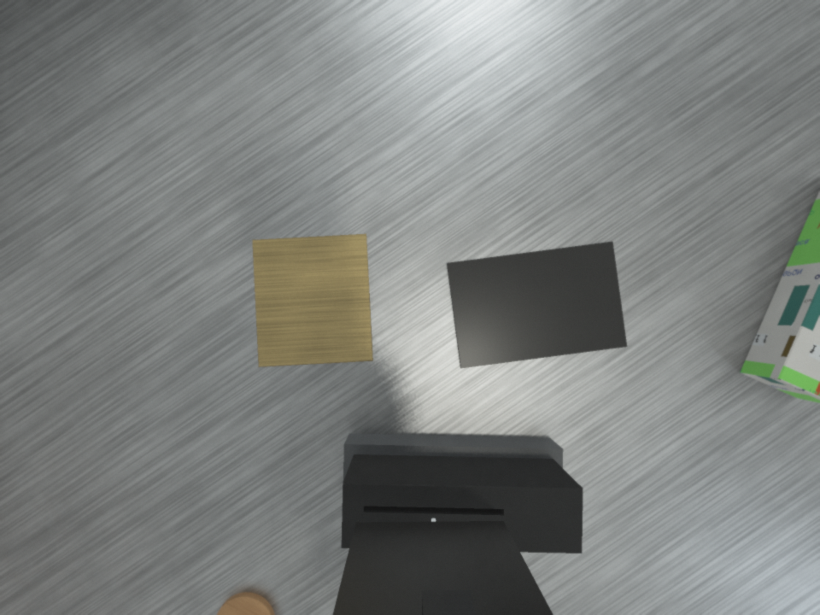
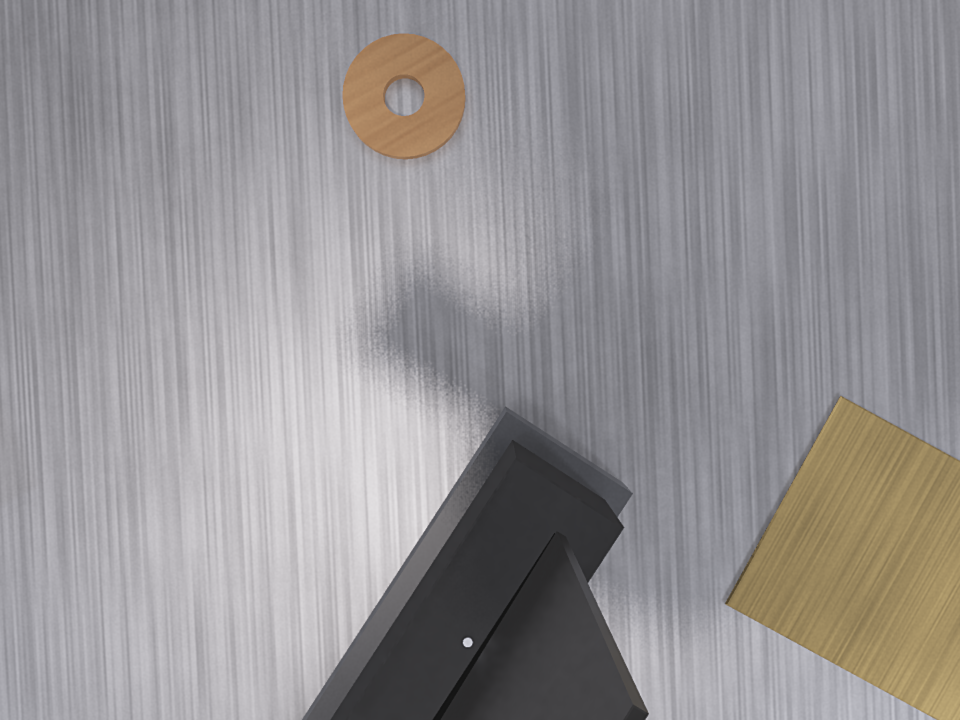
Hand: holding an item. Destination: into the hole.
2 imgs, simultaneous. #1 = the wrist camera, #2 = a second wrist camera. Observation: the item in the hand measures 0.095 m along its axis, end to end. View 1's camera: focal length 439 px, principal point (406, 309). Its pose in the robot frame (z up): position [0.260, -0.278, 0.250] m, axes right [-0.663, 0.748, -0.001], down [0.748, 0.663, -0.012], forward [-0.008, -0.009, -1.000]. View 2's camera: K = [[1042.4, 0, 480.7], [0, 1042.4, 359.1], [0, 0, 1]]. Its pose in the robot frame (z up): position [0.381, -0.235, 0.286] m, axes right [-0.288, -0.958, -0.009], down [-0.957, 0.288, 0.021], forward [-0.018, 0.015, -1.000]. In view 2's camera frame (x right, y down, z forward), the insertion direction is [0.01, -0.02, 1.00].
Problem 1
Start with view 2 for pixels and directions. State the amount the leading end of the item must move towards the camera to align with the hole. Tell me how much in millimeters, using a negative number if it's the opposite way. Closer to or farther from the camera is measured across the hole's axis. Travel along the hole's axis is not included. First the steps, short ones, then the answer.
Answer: View 2: leading end at (485, 656), hole at (483, 652)
View 1: leading end at (429, 524), hole at (433, 510)
Let g be the gap along the axis, d the offset away from view 2's camera, and s the offset to the right in view 2
s ≈ 0.4 mm
In view 2 it looks 0.8 mm out along the axis: 0.29 g + 0.96 d = 0.8
In view 1 it looks 4.8 mm out along the axis: 0.41 g - 0.35 d - 0.84 s = 4.8
Solving: g = 10.5 mm, d = -2.3 mm
Final answer: -2.3
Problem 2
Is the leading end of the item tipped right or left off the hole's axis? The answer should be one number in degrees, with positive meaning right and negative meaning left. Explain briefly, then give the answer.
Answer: Leading end at (485, 656)
30 mm back along its center line: (489, 712)
If it were straight, that would be at (484, 707)
The difference has a component of 5.2 px right
At about 5.58 px/mm, that's 5.2 / 5.58 = 0.9 mm
Its back end leans asin(0.9 / 30) = 2° that way, so its leading end points left
Final answer: -2
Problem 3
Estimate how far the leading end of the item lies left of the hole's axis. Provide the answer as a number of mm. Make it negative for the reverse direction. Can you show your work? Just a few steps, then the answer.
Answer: Leading end at (485, 656), hole at (483, 652)
Gap along the axis ≈ 10.5 mm
Pushed straight in, it lands at (485, 641)
Its miss has a component of 1.9 px right
Scale that way ≈ 4.59 px/mm
Offset = 1.9 / 4.59 = 0.4 mm
Final answer: -0.4
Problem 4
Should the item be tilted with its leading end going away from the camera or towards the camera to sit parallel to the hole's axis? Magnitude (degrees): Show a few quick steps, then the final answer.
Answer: If it were straight, the item would be seen about 17° from end-on
It's seen about 19° from end-on
Its back end leans 19 - 17 = 2° away from the camera, so its leading end points towards the camera
Final answer: 2 deg away
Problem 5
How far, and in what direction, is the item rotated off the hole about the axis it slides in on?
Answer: 2 degrees counterclockwise
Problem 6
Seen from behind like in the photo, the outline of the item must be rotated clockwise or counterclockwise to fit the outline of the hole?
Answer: clockwise
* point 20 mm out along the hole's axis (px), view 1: (436, 533)
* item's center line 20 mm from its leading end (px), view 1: (433, 548)
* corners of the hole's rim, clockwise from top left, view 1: (363, 505), (504, 509), (503, 515), (363, 512)
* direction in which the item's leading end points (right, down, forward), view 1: [-0.01, 0.05, 1.00]
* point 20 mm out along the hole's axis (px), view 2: (483, 682)
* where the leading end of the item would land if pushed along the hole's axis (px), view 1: (428, 512)
